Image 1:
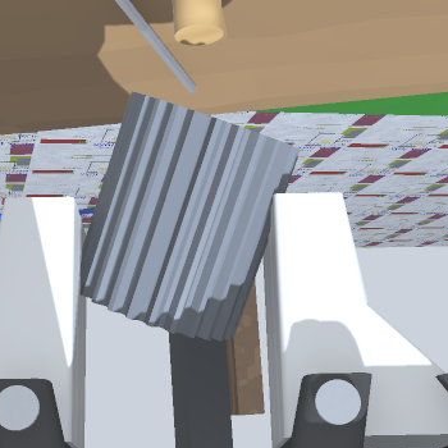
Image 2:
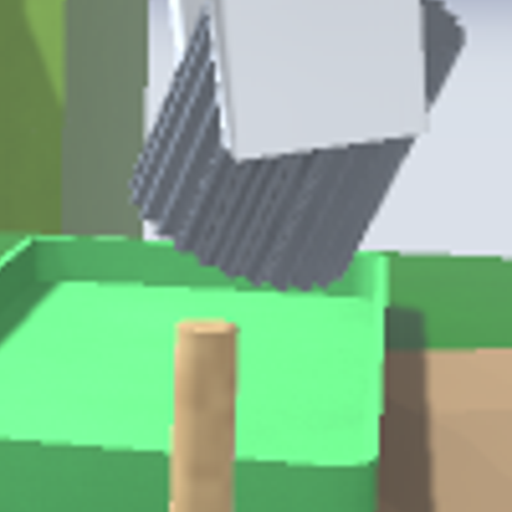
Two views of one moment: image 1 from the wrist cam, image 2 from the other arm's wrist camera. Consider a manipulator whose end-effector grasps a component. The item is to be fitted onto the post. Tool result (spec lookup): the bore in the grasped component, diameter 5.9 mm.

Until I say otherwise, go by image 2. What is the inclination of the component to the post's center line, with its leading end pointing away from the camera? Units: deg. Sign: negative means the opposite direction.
20

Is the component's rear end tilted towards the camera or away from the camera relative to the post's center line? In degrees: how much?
towards, 20°

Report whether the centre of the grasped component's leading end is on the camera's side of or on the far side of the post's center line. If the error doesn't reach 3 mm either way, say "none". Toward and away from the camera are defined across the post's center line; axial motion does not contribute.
none

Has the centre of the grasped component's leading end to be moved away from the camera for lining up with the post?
no

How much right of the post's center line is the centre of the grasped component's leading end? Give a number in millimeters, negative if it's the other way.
2

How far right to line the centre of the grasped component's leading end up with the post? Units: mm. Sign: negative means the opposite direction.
-2

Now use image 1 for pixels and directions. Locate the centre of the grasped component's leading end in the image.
(216, 121)

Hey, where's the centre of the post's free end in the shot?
(199, 35)

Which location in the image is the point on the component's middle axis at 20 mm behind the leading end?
(162, 281)

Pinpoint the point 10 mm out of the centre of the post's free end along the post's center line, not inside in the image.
(204, 119)

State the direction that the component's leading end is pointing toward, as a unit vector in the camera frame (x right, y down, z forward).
[0.32, -0.93, -0.18]

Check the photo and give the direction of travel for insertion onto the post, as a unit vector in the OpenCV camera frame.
[-0.06, -0.99, 0.11]

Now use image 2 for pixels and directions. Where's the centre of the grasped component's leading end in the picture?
(238, 221)

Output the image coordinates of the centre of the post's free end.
(207, 325)

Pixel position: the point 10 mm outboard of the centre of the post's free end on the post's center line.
(211, 216)

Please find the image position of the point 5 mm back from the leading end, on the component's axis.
(260, 175)

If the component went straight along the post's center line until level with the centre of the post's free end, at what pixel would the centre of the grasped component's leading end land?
(234, 322)

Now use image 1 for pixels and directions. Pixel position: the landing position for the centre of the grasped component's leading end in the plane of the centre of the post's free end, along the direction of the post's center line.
(211, 43)

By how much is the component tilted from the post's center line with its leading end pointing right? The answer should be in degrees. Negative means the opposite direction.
23

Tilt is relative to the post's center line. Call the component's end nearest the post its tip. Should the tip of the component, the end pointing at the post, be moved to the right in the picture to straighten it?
No
